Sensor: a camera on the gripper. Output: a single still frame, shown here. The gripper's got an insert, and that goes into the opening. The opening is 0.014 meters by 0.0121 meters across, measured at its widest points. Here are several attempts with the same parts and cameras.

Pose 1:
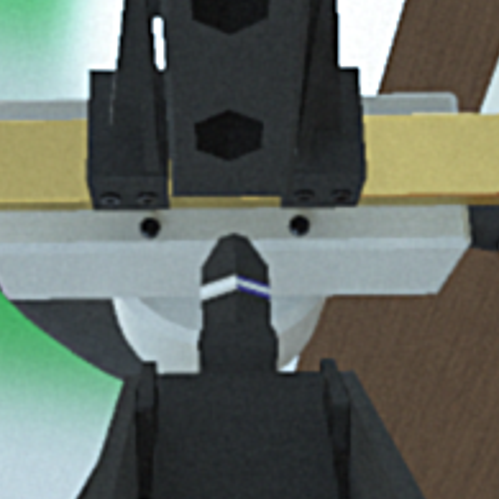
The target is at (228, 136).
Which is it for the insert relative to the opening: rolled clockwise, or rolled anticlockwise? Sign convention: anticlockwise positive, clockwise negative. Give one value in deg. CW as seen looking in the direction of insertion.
0
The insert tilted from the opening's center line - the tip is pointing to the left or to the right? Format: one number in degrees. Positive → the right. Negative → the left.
0
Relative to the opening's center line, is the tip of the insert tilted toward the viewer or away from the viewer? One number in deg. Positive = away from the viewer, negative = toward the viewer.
0
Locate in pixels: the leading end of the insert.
(233, 242)

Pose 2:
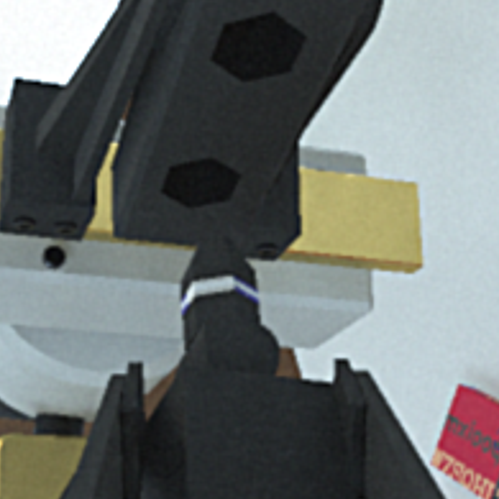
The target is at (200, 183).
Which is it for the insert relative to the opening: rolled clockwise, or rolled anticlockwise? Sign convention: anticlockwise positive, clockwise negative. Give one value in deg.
-4
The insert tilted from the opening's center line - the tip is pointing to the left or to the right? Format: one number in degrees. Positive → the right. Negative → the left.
0
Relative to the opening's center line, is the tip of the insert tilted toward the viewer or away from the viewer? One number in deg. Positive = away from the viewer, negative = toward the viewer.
0
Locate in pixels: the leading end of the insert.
(214, 241)

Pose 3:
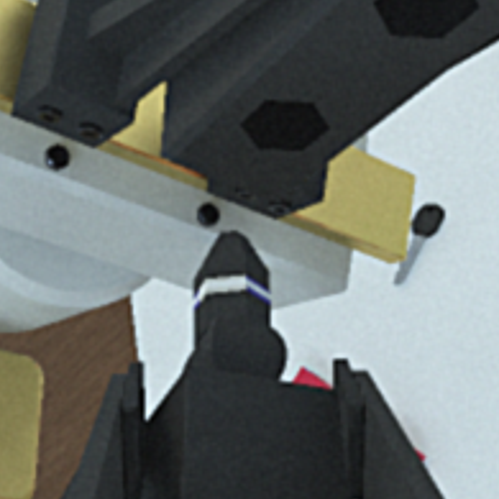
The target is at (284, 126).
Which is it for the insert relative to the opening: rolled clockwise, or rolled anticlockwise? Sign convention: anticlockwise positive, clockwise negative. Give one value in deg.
13
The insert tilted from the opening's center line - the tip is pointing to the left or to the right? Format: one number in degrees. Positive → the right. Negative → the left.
-2
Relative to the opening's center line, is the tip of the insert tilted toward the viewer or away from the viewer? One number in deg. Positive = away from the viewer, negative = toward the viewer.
2
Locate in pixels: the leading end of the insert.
(230, 239)

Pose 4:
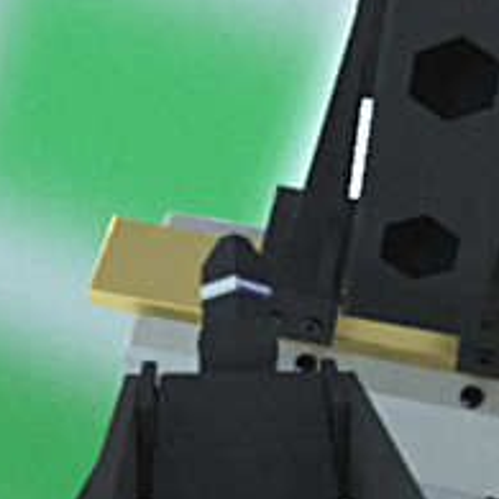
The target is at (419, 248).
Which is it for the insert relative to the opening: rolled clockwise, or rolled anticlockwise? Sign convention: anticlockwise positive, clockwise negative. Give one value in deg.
0
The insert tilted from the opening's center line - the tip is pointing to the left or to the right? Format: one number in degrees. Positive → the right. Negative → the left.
-16
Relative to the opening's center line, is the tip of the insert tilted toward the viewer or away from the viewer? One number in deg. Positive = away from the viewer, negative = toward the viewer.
-13
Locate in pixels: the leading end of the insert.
(233, 242)

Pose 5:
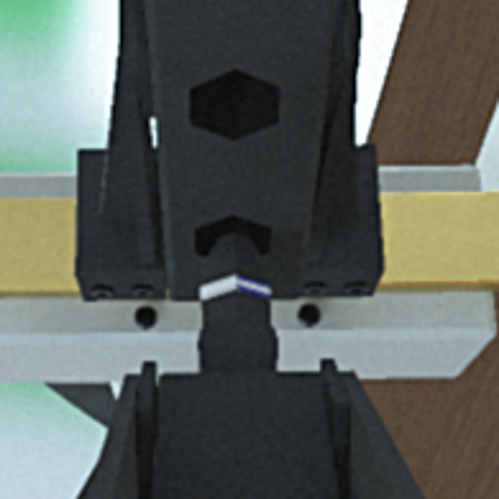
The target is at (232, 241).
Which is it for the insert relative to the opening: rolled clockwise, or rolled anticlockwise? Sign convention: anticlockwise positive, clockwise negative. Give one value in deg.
0
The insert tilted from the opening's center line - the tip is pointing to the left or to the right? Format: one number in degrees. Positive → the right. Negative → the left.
0
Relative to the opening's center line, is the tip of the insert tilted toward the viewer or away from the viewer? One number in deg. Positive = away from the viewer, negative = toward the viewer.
0
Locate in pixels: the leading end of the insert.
(233, 242)

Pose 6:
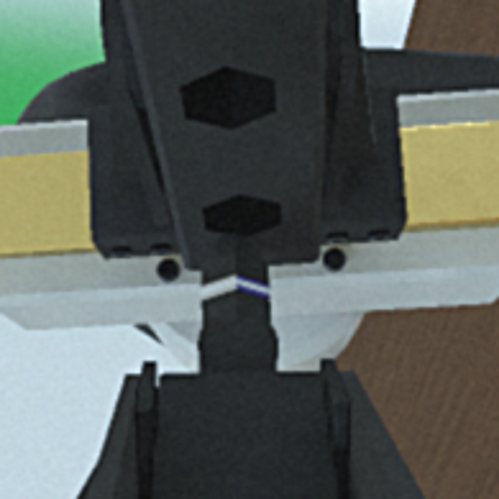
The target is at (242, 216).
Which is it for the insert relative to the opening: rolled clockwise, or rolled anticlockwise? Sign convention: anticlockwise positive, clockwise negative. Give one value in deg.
-4
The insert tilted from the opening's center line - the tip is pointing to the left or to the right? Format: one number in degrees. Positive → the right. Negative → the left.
1
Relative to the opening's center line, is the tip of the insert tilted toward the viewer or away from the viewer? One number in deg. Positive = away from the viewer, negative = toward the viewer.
8
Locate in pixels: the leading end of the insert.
(233, 242)

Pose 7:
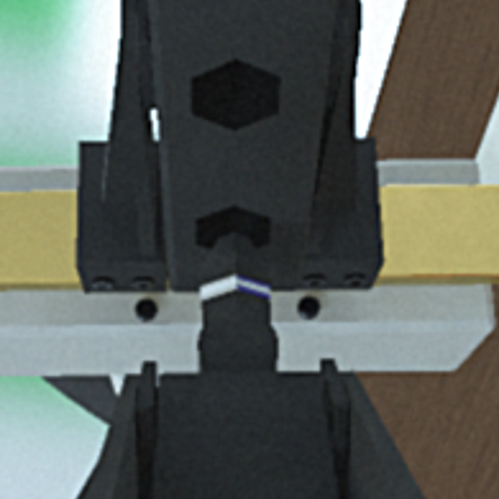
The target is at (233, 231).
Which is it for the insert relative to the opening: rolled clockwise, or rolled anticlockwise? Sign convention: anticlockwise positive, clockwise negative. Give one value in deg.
0
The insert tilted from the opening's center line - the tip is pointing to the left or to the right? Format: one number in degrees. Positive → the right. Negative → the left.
0
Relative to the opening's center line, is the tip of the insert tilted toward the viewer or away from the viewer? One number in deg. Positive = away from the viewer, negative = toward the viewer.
0
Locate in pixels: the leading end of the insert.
(233, 242)

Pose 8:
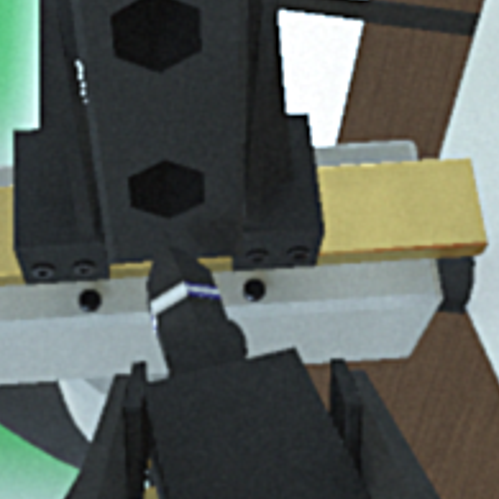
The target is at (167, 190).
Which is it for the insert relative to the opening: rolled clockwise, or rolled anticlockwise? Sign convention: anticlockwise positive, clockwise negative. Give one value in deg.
0
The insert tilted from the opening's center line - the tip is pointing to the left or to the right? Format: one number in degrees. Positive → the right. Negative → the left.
-11
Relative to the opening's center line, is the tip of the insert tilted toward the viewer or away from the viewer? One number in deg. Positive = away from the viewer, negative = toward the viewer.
0
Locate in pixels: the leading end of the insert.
(168, 256)
